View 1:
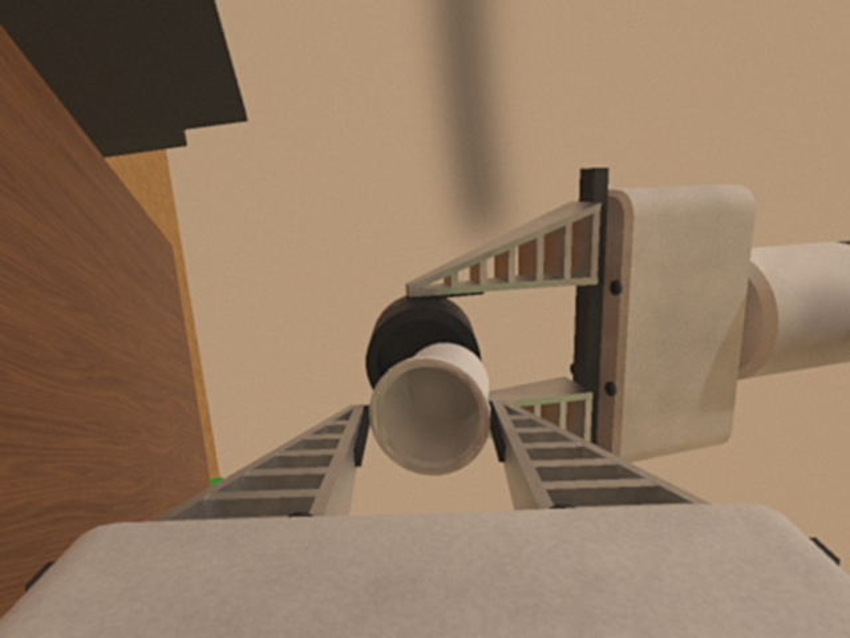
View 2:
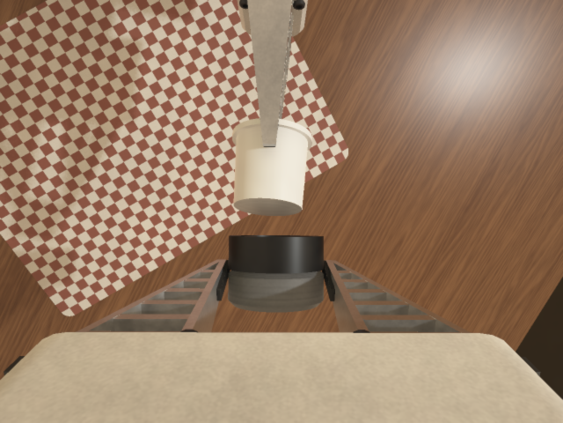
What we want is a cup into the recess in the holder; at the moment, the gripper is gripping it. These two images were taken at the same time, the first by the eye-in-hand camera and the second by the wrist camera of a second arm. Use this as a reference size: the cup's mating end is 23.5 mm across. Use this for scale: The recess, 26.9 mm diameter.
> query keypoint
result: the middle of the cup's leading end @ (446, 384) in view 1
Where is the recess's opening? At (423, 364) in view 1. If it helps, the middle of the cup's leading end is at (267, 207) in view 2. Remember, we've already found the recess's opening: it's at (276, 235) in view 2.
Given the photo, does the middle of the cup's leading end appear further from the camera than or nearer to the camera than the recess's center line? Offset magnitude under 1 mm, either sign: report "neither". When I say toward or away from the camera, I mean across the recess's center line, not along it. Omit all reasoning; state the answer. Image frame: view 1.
further
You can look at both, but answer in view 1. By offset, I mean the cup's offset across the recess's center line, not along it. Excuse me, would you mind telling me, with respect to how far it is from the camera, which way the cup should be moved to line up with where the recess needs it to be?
Nearer the camera
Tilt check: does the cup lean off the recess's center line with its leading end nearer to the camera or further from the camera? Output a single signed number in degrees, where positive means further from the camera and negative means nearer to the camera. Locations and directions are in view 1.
3.5
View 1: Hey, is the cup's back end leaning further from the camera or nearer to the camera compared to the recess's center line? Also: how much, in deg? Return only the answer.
3.5° nearer
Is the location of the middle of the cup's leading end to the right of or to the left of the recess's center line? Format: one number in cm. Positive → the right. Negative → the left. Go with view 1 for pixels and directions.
0.61
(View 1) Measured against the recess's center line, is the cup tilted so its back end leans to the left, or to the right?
left
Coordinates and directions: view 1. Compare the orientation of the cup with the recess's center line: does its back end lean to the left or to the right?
left
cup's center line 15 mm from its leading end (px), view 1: (436, 402)
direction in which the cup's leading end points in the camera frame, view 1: [0.19, -0.19, 0.96]
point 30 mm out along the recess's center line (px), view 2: (277, 152)
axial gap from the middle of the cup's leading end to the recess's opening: 0.97 cm
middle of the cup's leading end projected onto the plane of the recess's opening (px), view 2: (267, 236)
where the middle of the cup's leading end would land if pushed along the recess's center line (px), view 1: (444, 373)
